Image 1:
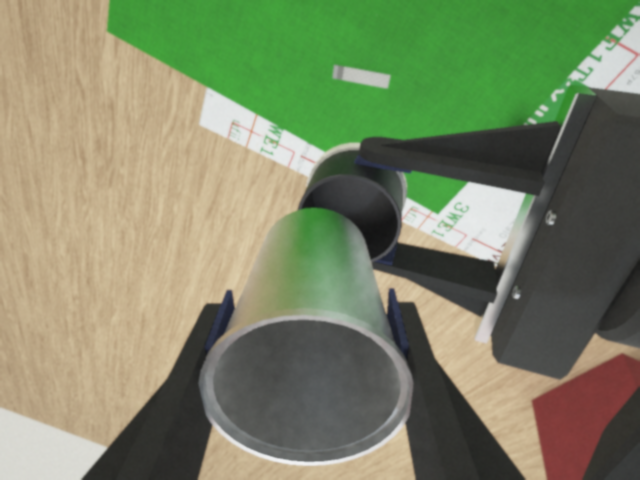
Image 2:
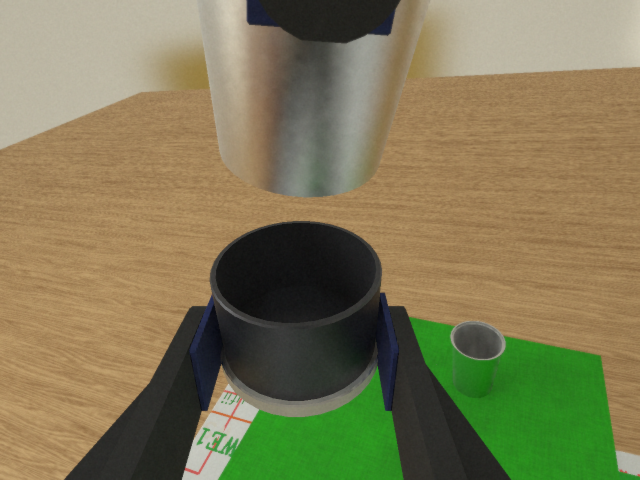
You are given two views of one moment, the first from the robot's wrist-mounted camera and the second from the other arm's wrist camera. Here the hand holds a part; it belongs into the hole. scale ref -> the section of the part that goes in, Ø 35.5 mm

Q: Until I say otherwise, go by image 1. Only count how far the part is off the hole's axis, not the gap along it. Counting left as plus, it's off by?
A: 8.3 mm

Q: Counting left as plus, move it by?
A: -8.3 mm

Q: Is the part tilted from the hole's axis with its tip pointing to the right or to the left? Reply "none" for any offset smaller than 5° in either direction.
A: left

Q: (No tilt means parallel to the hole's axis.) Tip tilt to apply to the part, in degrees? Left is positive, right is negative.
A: -8°

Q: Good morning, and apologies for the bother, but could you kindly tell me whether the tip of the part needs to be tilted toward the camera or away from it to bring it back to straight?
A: Toward

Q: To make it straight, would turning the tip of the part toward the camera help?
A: Yes
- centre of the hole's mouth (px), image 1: [347, 223]
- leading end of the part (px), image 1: [314, 256]
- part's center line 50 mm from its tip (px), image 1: [307, 368]
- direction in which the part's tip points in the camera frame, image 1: [0.02, -0.48, 0.88]
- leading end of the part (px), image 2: [301, 148]
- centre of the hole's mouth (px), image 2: [296, 264]
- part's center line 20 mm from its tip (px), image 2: [308, 55]
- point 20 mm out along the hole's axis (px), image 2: [292, 191]
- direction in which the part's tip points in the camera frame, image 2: [-0.10, 0.72, 0.69]
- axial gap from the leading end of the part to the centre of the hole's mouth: 26.7 mm
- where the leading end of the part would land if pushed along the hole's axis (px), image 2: [305, 245]
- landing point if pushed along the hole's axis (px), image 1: [328, 216]

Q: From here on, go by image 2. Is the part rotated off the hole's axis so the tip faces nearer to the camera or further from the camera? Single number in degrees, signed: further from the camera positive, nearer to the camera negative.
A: 10
